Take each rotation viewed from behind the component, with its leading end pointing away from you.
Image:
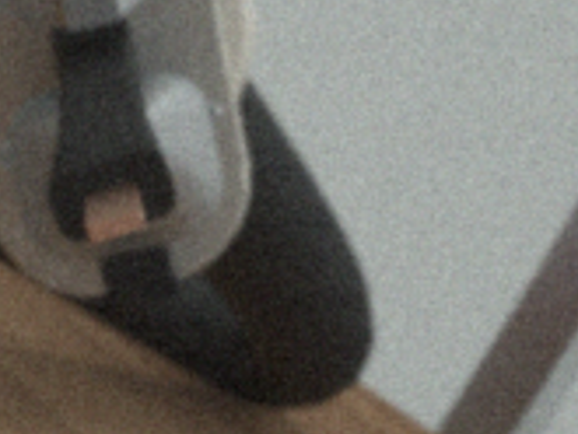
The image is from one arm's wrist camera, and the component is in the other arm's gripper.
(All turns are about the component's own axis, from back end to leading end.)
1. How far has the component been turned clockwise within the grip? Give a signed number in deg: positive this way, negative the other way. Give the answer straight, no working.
7

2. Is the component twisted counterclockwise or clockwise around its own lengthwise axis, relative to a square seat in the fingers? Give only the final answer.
Clockwise
